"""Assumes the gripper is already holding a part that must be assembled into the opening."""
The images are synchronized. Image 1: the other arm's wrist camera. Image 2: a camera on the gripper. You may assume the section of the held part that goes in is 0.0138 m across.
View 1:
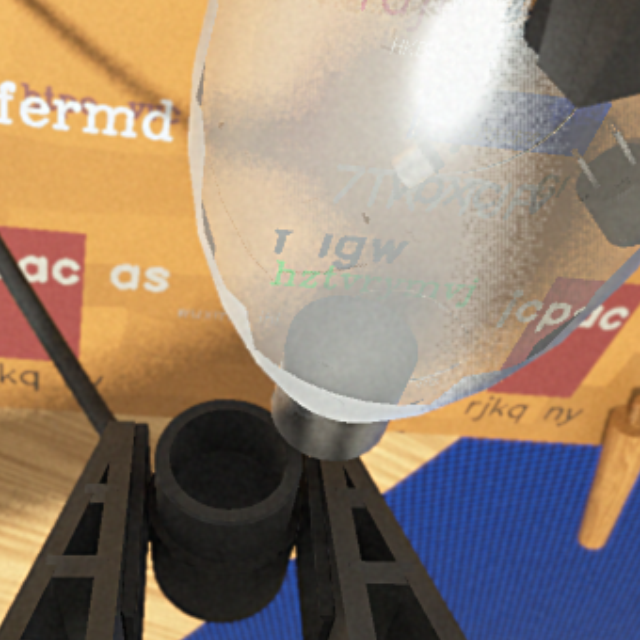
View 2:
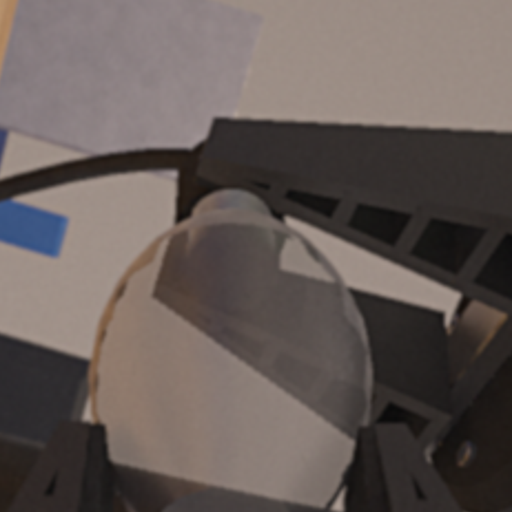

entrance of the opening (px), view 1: [228, 457]
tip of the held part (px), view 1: [327, 415]
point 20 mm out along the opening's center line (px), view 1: [237, 353]
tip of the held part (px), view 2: [230, 225]
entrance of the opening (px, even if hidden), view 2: [230, 272]
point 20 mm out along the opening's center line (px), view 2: [230, 347]
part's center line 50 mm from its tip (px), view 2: [228, 432]
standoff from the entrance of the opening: 3.5 mm
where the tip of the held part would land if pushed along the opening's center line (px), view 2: [230, 213]
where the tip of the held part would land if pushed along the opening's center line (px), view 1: [323, 431]

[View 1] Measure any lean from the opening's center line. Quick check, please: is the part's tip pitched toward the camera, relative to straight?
Yes

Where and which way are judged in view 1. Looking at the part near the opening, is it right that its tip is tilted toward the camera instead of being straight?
Yes

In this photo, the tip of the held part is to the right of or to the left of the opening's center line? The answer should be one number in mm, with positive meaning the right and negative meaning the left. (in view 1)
10.8

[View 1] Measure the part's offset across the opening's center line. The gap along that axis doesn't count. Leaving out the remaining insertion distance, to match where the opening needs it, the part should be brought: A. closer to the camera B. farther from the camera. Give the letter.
A

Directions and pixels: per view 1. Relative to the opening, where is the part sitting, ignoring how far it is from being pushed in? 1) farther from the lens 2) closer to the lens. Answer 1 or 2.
1

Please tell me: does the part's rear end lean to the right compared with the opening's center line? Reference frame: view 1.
yes

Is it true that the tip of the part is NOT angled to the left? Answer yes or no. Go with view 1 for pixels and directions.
no

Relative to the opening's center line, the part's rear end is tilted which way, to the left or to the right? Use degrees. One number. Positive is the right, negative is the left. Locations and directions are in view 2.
-1
